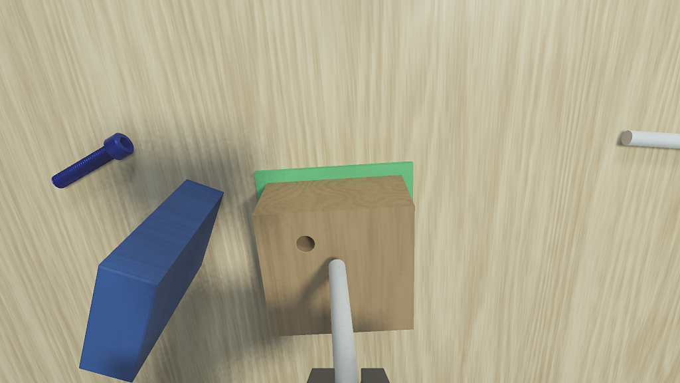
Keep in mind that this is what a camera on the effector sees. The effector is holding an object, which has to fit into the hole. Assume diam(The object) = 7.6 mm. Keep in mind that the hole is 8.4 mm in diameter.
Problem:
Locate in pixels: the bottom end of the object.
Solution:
(336, 266)

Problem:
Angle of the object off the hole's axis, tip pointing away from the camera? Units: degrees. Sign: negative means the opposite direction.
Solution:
0

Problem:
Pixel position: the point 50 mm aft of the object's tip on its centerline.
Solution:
(343, 350)

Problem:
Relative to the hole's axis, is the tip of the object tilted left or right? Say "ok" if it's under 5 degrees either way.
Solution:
ok

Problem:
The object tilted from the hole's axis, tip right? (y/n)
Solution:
no

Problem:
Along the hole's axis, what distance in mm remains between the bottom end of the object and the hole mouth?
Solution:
6.3 mm

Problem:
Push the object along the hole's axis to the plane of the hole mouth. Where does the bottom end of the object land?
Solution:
(337, 259)

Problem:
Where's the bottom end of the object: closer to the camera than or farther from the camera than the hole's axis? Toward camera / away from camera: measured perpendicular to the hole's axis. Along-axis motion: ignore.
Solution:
farther

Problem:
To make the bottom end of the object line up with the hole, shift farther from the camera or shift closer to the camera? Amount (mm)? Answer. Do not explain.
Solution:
closer, 6.5 mm

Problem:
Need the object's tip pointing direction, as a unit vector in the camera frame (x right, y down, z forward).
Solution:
[-0.06, -0.39, 0.92]

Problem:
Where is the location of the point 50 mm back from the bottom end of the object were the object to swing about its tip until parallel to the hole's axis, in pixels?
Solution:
(335, 349)

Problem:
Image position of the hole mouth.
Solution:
(305, 244)
